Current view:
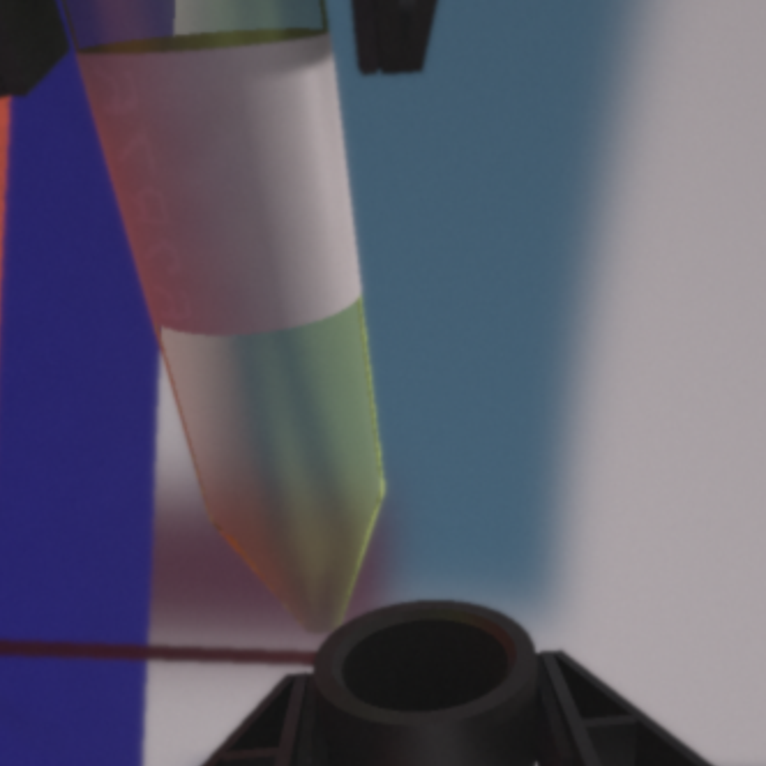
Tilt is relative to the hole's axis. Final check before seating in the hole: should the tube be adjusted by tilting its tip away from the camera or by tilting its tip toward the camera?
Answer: It should be adjusted by tilting its tip 6° toward the camera.

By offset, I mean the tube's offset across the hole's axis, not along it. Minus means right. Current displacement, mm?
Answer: 14 mm
